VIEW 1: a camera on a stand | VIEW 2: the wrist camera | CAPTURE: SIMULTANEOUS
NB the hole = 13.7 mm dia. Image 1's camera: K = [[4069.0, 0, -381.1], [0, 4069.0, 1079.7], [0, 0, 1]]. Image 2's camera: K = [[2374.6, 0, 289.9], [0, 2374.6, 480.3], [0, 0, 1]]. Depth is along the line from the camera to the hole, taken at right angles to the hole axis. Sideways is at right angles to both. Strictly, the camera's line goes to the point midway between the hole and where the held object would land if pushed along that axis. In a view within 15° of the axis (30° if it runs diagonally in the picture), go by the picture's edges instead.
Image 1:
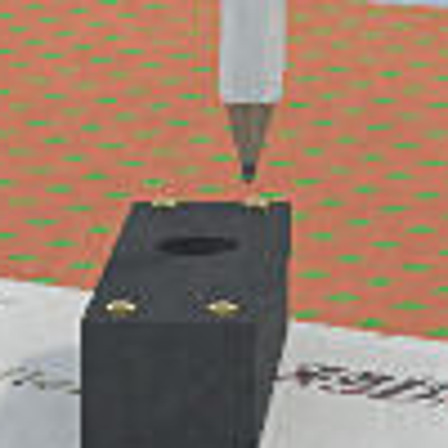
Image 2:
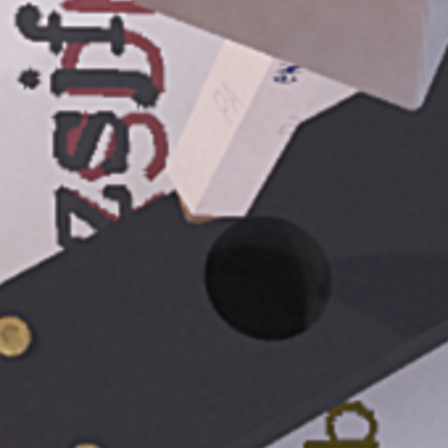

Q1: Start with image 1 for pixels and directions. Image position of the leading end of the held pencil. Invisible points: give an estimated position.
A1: (248, 183)
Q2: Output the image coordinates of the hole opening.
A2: (196, 245)
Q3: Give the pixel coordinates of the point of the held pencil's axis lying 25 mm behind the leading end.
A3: (253, 24)
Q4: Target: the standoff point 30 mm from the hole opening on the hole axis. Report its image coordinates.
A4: (199, 55)
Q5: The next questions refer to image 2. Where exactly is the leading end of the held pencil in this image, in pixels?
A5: (192, 219)
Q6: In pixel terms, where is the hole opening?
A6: (268, 278)
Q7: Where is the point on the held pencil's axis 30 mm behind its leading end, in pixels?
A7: (250, 108)
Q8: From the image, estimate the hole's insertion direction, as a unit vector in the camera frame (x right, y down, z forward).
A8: [-0.20, 0.21, 0.96]
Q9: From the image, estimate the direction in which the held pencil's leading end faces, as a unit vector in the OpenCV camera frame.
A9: [-0.21, 0.23, 0.95]
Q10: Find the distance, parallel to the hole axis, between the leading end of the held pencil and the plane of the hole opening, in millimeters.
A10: 8.6 mm
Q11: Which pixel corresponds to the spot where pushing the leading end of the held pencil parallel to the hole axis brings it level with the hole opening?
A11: (178, 245)
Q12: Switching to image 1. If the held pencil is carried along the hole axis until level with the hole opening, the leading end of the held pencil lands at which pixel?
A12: (247, 236)
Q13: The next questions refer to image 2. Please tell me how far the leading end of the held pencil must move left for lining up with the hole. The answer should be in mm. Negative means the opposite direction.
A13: -9.8
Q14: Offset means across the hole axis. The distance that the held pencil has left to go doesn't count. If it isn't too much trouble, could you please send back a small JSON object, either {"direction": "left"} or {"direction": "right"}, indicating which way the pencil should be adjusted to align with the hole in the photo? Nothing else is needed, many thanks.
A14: {"direction": "right"}
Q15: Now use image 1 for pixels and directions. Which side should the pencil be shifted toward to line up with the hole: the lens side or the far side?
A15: the lens side
